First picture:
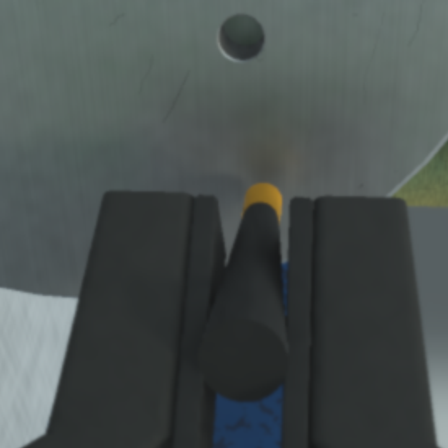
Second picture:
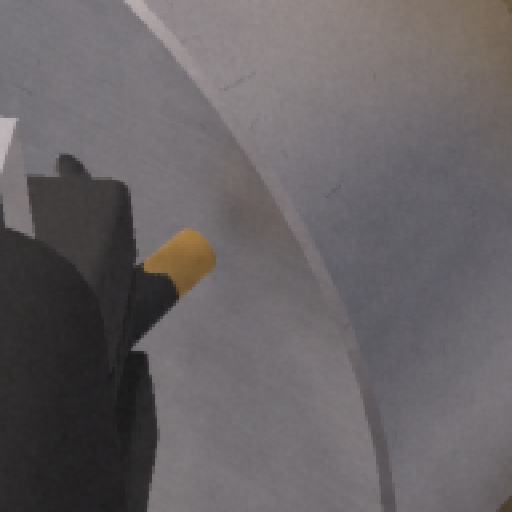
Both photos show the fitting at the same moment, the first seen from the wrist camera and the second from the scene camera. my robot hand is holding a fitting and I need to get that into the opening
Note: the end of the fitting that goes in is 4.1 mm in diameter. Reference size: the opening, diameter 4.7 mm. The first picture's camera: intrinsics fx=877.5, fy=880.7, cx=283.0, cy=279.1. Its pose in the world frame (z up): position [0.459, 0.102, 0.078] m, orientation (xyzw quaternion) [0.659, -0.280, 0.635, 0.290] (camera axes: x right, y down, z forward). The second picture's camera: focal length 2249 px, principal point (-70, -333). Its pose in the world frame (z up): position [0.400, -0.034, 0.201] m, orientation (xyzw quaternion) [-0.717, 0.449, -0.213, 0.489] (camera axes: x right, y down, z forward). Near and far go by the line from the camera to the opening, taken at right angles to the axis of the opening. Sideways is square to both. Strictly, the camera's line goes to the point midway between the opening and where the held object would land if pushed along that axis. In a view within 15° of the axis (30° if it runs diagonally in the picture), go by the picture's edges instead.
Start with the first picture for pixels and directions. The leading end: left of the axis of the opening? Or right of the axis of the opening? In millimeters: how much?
Right, 5.1 mm

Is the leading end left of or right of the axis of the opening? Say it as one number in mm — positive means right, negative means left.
+5.1

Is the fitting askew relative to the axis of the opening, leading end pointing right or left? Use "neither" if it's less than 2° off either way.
neither

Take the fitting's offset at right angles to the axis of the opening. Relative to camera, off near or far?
Far

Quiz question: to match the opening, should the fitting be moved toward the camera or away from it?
Toward it

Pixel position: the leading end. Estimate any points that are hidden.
(263, 198)

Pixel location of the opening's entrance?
(241, 38)

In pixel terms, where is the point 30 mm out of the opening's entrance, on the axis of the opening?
(209, 163)

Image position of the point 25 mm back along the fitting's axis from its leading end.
(247, 330)

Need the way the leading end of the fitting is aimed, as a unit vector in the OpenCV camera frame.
[0.04, -0.53, 0.85]

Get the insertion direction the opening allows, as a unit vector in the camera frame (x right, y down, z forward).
[0.04, -0.54, 0.84]

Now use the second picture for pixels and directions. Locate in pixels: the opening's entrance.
(74, 178)

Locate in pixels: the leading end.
(198, 249)

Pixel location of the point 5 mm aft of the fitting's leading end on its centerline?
(159, 282)

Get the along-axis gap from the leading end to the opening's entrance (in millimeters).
2.6 mm

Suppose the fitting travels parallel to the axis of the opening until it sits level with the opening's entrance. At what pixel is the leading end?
(218, 232)

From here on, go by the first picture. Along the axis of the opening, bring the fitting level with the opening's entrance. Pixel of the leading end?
(264, 188)

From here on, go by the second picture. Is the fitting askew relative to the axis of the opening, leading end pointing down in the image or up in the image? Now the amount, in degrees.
Down, 1°

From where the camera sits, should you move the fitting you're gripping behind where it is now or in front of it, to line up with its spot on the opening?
Behind

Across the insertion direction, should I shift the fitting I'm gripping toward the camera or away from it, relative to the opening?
I should shift it away from the camera.

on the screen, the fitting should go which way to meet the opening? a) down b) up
b

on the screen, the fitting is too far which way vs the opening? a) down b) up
a
